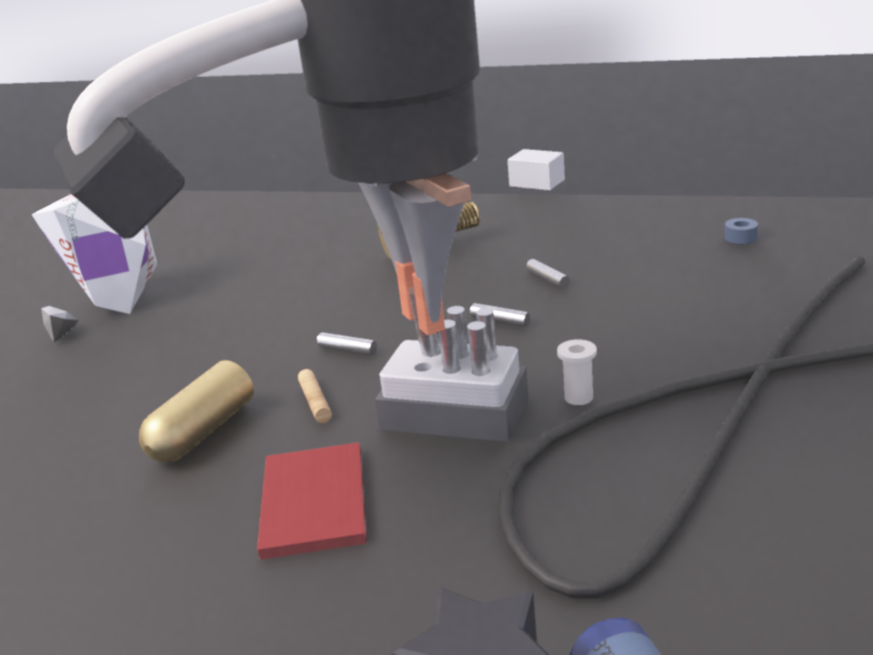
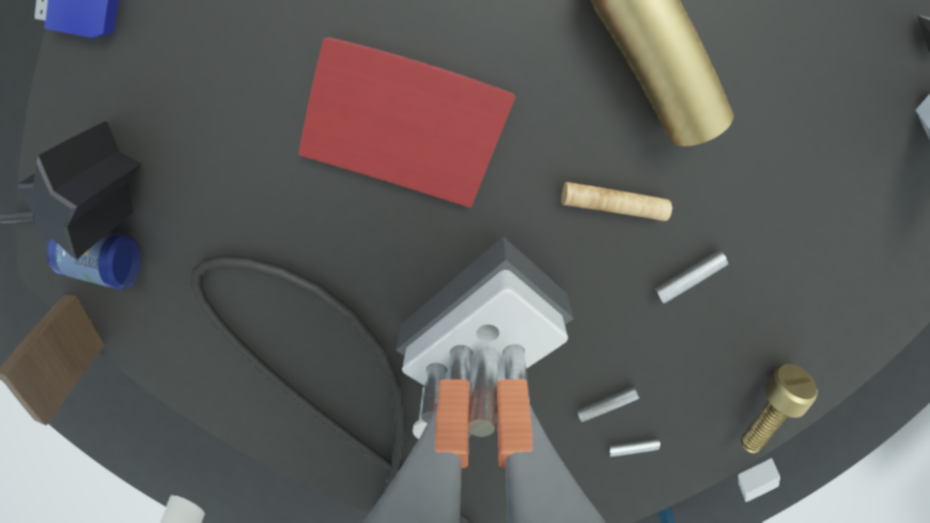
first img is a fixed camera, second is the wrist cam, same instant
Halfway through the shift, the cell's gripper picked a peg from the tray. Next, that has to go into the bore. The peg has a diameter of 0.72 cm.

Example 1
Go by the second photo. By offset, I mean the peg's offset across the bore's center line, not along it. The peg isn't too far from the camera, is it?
Yes, it is.
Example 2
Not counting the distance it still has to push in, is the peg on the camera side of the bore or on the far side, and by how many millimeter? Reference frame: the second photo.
On the far side, 3.9 mm.
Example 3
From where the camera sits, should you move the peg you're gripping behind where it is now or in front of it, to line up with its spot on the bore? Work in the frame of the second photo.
In front
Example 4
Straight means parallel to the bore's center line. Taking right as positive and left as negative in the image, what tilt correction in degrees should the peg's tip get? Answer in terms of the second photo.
-5°
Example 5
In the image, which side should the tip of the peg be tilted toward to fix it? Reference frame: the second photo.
Left
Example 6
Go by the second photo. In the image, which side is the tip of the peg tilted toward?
Right
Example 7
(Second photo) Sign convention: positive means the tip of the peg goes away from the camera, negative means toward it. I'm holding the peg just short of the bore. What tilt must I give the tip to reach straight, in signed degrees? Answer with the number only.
-6
